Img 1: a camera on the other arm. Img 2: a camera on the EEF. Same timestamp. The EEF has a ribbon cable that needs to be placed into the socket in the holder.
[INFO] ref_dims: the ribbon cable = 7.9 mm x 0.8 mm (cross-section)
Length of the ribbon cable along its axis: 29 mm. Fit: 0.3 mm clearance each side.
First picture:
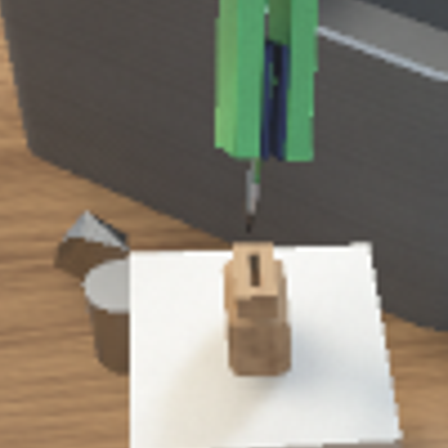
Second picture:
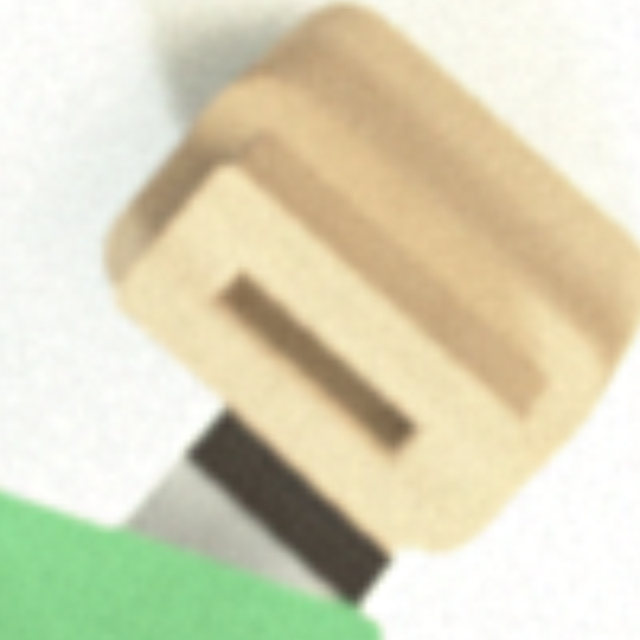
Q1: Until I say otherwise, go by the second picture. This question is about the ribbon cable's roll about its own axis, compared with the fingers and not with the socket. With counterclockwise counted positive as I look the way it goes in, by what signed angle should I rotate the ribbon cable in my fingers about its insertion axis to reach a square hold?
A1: 8.2°

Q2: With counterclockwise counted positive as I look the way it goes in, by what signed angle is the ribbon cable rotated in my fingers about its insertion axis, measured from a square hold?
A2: -8.2°

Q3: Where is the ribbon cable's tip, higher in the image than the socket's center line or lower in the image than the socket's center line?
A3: lower

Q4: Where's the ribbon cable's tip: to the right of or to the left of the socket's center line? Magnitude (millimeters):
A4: right, 2 mm

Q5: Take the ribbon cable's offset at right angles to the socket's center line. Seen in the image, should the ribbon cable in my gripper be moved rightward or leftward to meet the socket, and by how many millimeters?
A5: Leftward, 2 mm

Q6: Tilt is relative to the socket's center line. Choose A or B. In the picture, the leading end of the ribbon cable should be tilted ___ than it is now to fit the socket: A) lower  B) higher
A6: A

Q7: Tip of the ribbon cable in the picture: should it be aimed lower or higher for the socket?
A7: lower
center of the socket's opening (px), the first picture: (254, 269)
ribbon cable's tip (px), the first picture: (247, 217)
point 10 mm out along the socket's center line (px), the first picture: (251, 224)
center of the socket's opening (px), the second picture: (314, 363)
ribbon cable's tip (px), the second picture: (305, 488)
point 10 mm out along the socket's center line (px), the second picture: (239, 455)
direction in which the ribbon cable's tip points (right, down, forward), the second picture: [0.40, -0.44, 0.80]
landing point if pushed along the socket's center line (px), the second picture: (373, 396)
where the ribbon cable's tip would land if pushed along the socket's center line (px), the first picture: (250, 261)

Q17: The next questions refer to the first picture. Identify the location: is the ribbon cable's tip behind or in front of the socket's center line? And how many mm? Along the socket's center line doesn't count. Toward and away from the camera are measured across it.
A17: behind, 2 mm

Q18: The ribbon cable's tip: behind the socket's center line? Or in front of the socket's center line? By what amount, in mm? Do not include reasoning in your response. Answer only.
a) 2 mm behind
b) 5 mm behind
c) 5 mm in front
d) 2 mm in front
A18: a
